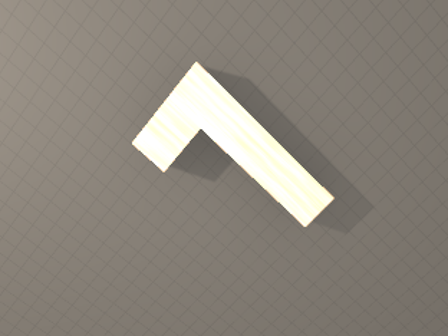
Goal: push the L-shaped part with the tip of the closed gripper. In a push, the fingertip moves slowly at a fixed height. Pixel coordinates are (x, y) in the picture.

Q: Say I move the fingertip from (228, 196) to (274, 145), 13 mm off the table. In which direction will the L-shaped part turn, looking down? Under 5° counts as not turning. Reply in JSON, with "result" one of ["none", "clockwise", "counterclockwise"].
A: {"result": "counterclockwise"}
